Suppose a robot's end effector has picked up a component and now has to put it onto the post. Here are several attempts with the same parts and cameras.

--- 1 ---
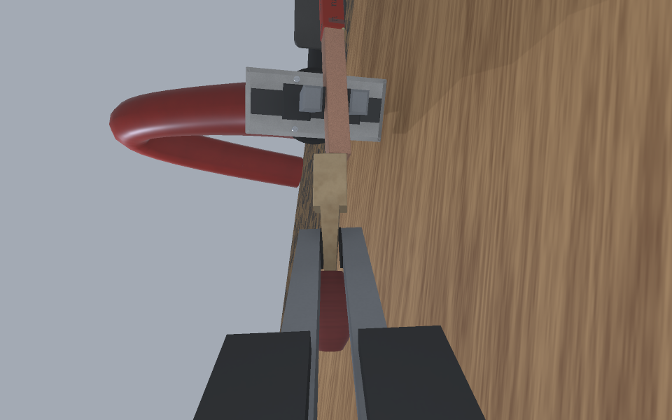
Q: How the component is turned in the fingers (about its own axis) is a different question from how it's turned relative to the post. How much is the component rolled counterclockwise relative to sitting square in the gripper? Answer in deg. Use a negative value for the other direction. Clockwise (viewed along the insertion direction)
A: 2.0
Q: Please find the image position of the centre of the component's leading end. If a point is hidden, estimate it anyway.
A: [330, 159]
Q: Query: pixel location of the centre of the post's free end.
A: [338, 157]

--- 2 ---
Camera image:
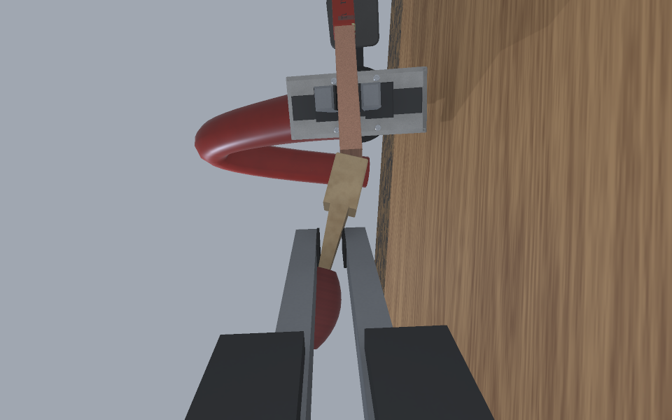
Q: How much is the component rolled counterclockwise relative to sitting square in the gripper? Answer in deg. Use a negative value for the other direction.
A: 0.8
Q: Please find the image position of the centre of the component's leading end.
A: [351, 161]
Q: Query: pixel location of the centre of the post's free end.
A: [351, 154]

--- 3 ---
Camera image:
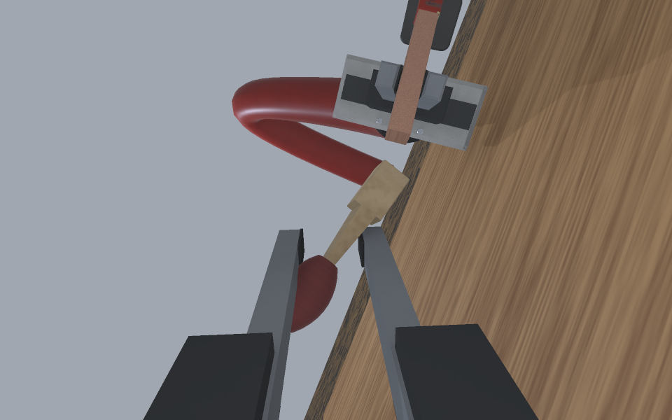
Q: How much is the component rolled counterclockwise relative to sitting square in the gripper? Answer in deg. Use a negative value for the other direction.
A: -14.4
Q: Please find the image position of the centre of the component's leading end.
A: [391, 173]
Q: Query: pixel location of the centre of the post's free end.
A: [397, 137]

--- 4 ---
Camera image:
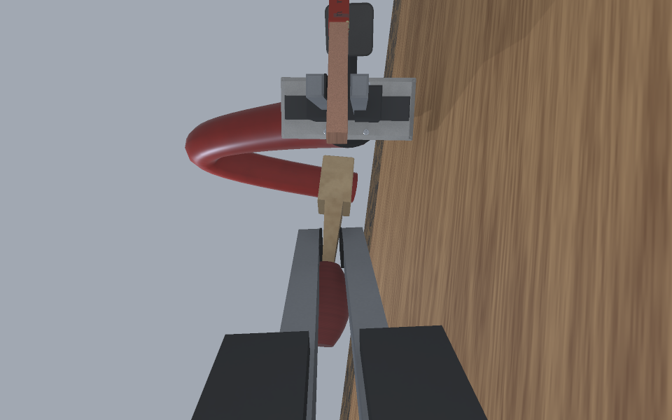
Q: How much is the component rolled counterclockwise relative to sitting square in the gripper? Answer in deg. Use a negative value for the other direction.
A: -0.7
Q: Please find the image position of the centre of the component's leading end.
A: [338, 164]
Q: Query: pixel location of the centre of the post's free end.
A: [336, 138]

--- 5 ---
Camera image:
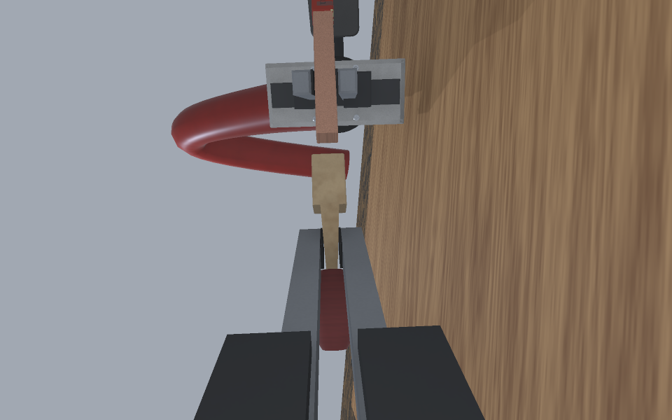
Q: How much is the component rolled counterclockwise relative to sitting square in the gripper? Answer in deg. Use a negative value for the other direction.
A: 0.0
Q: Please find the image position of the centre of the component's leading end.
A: [328, 160]
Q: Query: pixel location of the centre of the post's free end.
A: [327, 138]

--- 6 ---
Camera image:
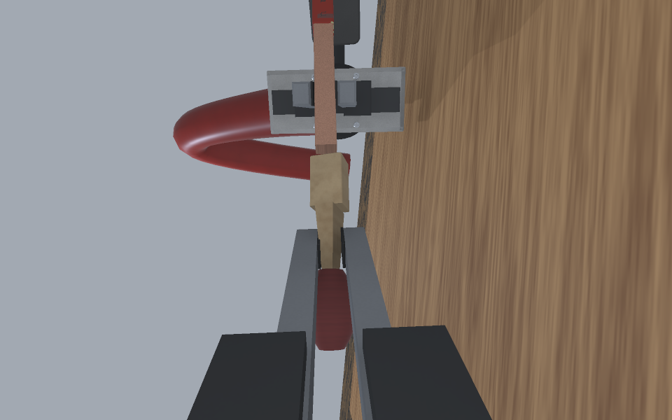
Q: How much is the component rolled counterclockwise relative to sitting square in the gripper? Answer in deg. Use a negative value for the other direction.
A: 15.4
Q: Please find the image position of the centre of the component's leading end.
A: [329, 160]
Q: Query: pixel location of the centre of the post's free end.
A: [326, 149]

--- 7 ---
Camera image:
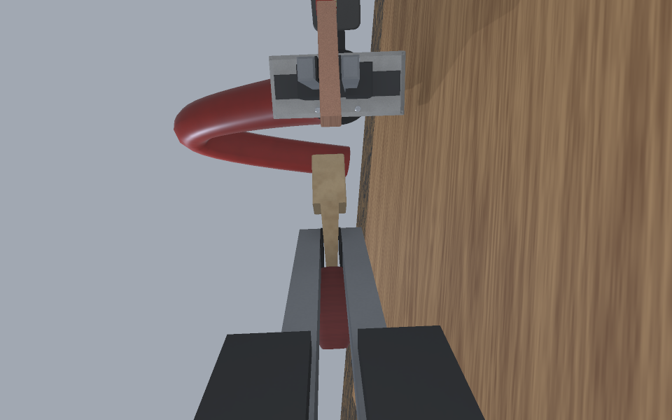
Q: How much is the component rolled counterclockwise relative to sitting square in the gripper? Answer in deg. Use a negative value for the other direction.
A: 0.0
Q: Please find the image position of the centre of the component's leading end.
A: [328, 161]
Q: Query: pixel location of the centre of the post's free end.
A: [330, 121]

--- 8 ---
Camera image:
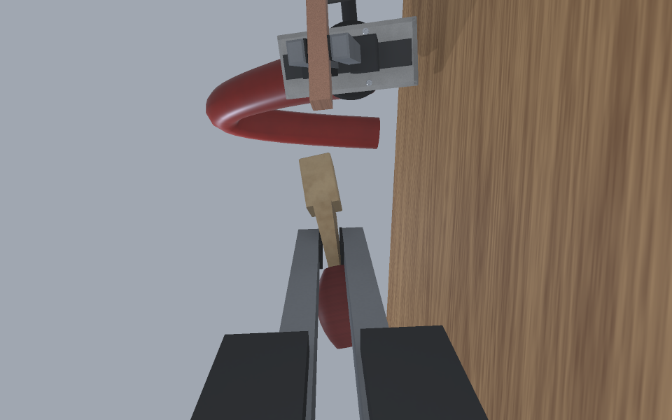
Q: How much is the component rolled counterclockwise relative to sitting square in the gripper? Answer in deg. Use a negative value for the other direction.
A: 7.0
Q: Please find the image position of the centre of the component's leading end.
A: [316, 162]
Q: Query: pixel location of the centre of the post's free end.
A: [321, 104]
